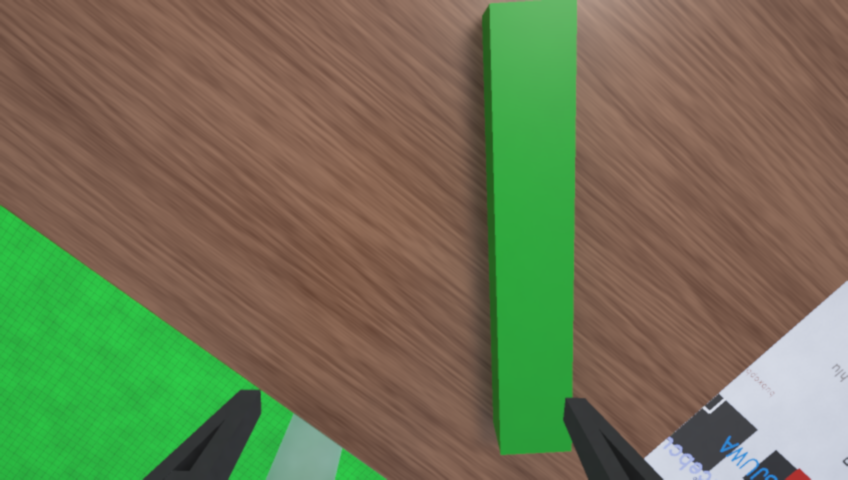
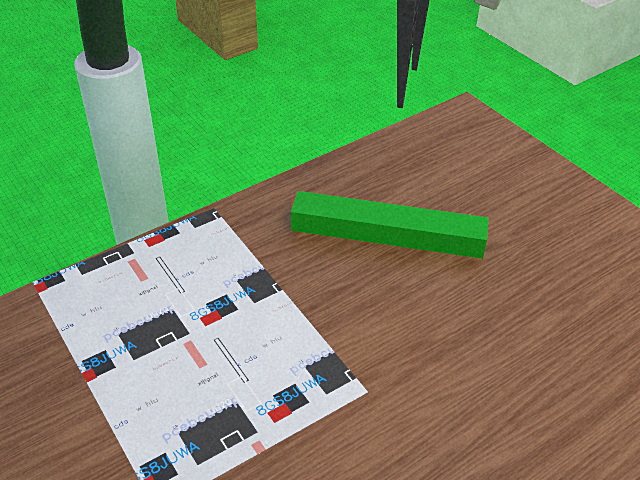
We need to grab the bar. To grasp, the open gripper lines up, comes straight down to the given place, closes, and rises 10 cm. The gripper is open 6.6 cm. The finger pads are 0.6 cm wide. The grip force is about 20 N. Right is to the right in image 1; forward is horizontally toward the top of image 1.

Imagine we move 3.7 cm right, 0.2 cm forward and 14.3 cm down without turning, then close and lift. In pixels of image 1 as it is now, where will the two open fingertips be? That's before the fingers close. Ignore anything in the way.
(425, 238) and (562, 242)

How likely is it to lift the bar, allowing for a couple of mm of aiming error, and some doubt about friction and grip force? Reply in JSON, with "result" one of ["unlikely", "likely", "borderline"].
{"result": "borderline"}
